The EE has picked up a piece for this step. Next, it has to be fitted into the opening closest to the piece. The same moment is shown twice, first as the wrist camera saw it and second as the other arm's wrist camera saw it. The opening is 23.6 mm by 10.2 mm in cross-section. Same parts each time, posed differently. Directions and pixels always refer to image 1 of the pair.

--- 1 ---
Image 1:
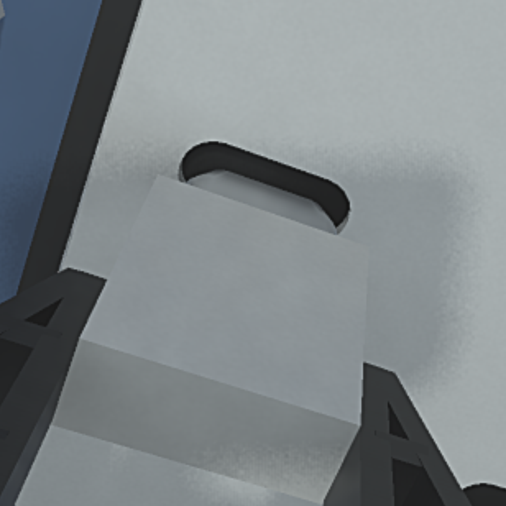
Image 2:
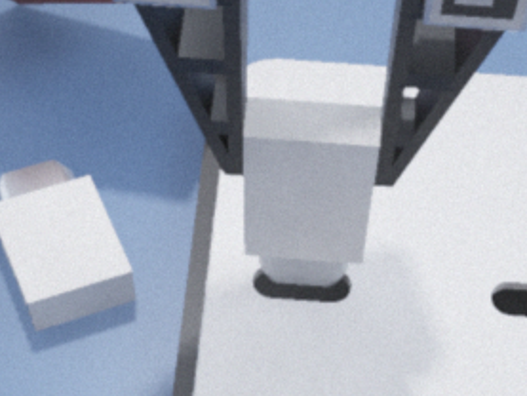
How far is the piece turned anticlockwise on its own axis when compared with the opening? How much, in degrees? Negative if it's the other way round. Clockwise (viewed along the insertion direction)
0
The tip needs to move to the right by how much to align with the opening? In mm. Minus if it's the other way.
0.0
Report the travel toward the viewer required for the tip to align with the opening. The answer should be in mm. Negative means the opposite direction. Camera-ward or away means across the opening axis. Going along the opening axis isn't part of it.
0.0
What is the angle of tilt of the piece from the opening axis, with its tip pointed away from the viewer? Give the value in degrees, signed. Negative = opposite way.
0

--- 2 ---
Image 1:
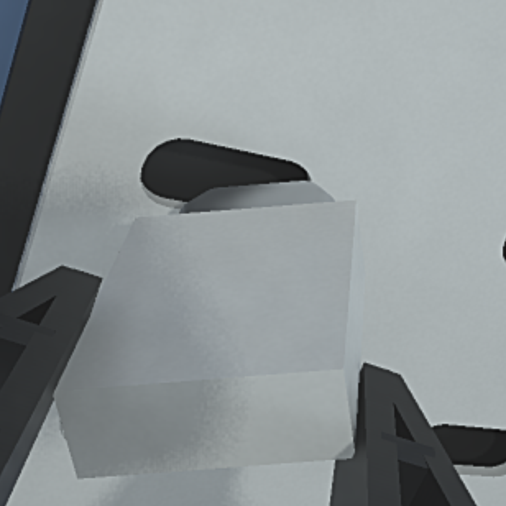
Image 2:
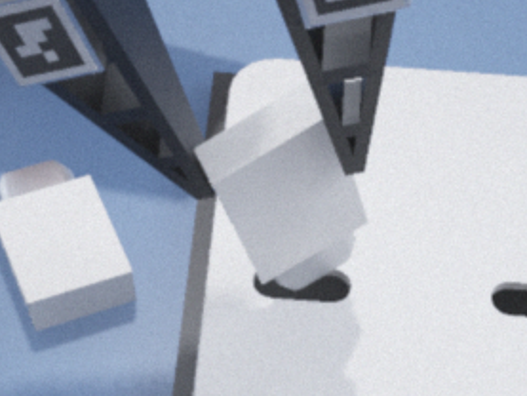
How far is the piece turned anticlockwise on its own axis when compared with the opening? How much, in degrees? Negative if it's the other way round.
27
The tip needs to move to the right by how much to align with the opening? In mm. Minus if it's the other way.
-3.0
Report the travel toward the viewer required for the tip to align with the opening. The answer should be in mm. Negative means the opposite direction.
1.7
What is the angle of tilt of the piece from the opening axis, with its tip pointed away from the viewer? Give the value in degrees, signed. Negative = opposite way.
7

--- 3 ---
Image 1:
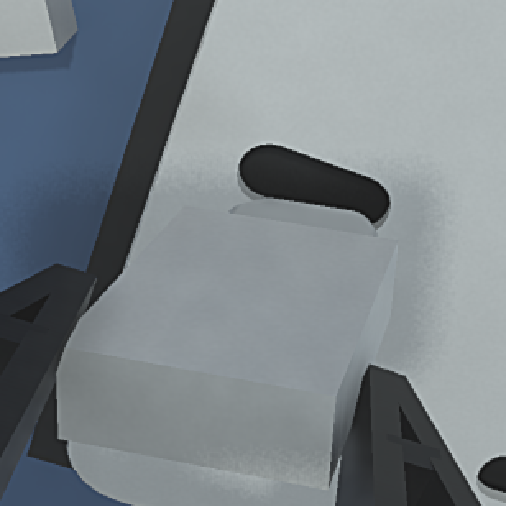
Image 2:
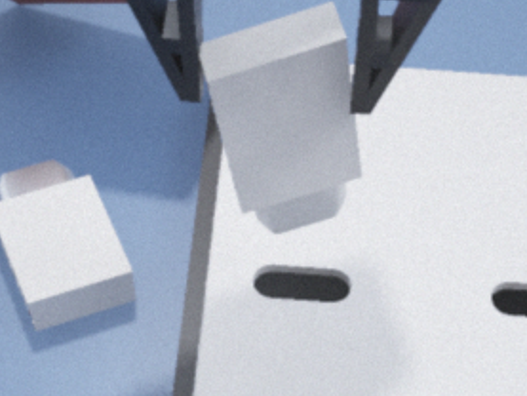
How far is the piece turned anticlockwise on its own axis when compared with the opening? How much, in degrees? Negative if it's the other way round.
17
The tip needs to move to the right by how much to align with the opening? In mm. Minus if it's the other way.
-0.1
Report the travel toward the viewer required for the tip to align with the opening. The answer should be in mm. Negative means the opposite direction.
-3.9
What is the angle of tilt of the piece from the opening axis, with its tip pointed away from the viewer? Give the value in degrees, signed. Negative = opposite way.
3
